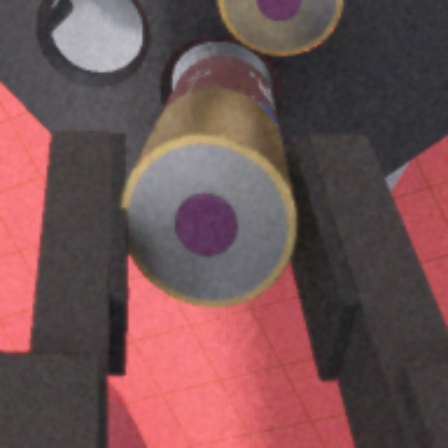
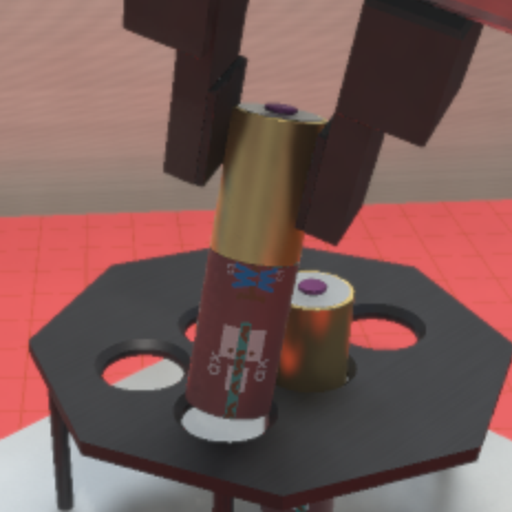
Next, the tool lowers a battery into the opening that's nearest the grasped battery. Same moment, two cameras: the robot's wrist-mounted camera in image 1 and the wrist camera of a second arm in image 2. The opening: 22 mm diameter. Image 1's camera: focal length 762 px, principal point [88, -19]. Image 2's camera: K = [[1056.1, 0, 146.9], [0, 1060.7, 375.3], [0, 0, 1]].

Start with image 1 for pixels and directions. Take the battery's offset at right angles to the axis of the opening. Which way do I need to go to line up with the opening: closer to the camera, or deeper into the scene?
Closer to the camera.
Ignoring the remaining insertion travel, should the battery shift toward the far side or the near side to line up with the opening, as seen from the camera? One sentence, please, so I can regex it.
It should shift toward the near side.
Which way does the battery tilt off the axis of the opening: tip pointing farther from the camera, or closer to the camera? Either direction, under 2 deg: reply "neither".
farther
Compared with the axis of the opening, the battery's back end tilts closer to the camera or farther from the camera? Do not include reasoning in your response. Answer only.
closer
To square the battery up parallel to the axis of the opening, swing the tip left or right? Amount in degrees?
right, 1.2 deg
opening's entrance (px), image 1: [220, 93]
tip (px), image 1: [222, 104]
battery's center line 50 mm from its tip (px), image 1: [212, 174]
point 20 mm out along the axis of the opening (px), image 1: [208, 134]
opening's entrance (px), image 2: [225, 410]
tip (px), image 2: [227, 402]
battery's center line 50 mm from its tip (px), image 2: [264, 201]
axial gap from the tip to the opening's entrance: 3.3 mm
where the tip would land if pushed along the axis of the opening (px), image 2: [227, 413]
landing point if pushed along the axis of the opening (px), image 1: [224, 98]
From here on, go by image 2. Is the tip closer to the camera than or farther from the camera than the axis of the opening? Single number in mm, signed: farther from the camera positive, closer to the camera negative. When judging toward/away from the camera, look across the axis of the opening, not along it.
-1.4
